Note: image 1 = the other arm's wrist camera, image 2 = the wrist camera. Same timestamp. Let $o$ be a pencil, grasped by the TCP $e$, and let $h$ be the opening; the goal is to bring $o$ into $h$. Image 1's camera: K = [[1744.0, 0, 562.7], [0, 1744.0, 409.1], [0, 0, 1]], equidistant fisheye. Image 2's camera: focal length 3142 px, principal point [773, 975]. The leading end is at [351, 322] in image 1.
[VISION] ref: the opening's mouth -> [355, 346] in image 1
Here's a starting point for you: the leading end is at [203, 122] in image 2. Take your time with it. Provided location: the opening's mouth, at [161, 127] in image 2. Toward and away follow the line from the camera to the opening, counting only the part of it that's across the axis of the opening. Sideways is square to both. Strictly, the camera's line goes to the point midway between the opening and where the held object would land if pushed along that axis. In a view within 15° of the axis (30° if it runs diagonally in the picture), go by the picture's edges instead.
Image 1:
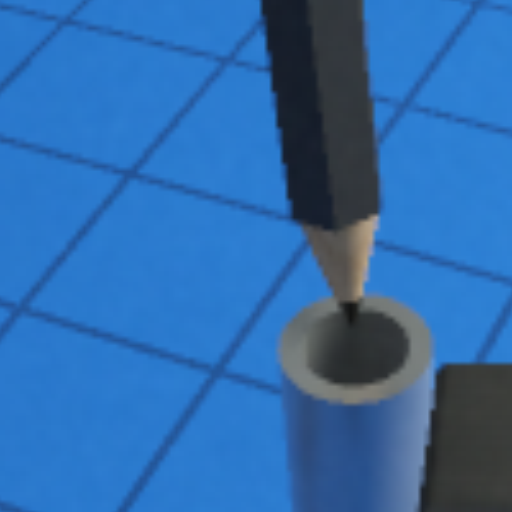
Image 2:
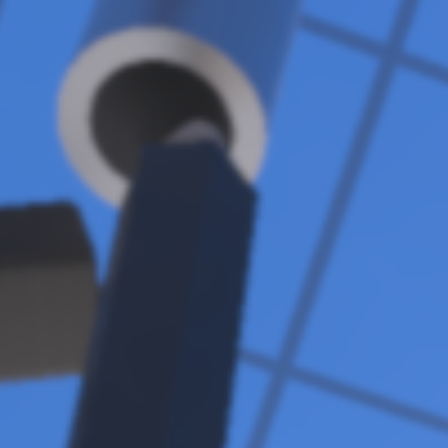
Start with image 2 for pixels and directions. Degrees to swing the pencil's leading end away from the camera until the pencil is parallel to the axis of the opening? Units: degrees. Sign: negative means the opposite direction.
-6

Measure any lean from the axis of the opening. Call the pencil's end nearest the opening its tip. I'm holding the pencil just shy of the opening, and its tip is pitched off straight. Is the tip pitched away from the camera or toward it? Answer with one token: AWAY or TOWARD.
AWAY

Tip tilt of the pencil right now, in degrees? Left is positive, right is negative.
+2°

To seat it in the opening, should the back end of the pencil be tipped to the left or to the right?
left

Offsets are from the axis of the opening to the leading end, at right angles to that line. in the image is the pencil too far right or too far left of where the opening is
too far right

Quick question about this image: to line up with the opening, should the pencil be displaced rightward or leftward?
It should be displaced leftward.

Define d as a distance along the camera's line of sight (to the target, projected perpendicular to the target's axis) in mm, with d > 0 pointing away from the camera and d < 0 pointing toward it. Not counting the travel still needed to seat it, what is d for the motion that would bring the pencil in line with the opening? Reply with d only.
1.4

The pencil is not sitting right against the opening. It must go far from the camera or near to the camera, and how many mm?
Far from the camera, by 1.4 mm.
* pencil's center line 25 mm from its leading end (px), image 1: [319, 65]
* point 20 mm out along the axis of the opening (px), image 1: [349, 156]
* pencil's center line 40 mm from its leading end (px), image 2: [153, 405]
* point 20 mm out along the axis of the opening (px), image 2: [112, 281]
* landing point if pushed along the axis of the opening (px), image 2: [203, 121]
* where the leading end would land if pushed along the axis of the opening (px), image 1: [351, 323]

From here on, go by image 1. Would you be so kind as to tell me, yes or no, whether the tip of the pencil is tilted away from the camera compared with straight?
No
